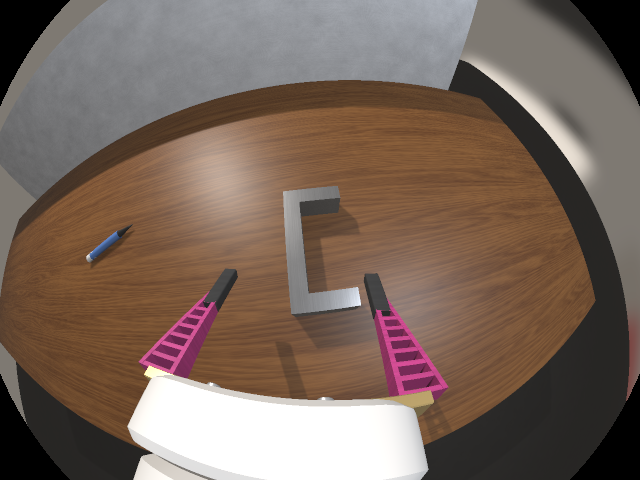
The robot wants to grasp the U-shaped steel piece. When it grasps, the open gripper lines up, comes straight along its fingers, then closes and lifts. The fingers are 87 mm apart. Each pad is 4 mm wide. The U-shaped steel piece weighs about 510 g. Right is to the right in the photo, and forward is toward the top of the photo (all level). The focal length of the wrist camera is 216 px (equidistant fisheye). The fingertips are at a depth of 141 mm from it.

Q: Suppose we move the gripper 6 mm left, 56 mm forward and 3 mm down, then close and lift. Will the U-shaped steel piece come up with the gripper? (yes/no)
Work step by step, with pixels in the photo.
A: Open fingertips: [242, 208] and [349, 209]
Their height above the table: 41 mm
Way in: clear.
Between the pads: nothing. They close 19 mm to the side of it.
Answer: no
